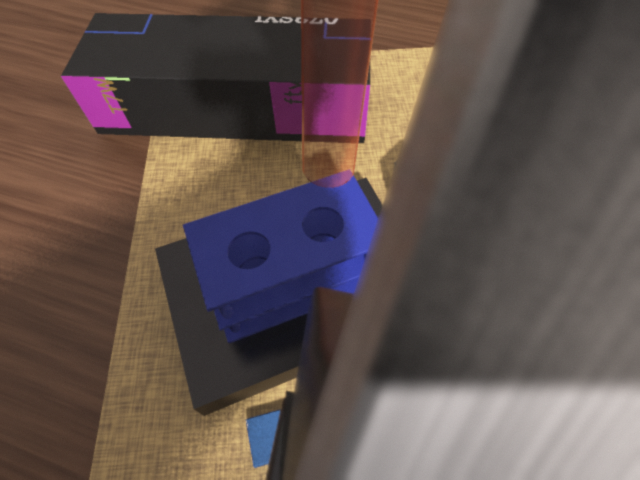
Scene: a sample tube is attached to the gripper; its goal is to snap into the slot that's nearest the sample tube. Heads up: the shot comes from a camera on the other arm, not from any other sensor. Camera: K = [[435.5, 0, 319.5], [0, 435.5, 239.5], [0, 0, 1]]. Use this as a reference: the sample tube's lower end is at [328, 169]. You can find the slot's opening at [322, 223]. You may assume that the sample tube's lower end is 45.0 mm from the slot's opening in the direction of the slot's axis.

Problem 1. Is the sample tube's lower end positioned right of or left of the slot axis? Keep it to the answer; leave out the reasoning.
right
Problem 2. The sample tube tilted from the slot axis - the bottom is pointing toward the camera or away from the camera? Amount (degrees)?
toward, 2 deg
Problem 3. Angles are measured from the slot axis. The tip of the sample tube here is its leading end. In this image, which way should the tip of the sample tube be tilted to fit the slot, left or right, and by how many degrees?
Right, 3 degrees
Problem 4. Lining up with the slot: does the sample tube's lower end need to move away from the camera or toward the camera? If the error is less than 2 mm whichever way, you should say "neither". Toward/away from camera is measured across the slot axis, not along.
away
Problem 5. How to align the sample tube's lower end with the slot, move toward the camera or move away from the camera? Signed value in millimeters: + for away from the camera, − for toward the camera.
6.5
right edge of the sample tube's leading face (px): [351, 169]
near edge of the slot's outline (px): [323, 242]
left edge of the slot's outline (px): [302, 224]
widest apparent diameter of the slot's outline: 42 px
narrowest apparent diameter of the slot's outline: 35 px
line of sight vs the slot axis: 33 deg
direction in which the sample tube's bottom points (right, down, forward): [-0.03, 0.55, 0.84]
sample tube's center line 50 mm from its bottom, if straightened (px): [328, 37]
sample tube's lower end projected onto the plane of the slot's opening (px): [328, 236]
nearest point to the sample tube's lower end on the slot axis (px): [321, 155]
